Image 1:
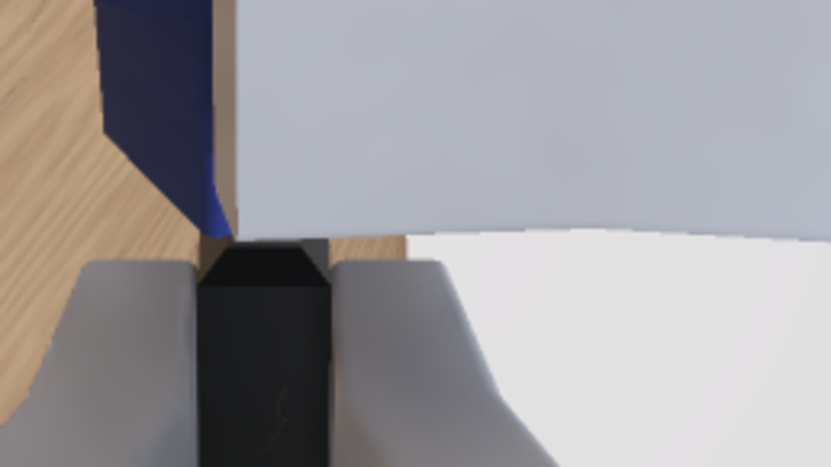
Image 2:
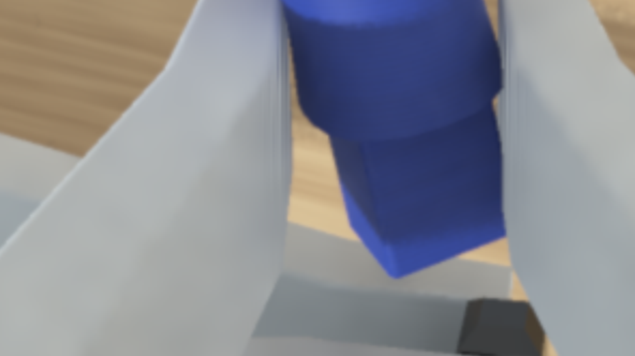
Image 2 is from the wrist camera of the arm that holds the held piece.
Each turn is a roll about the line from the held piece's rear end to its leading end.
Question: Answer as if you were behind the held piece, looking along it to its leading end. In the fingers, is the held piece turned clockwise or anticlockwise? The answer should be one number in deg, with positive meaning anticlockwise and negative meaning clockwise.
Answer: 20.0

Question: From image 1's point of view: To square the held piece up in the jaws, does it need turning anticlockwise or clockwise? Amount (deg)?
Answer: 20.0° clockwise

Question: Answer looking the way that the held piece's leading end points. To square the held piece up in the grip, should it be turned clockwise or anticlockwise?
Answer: clockwise
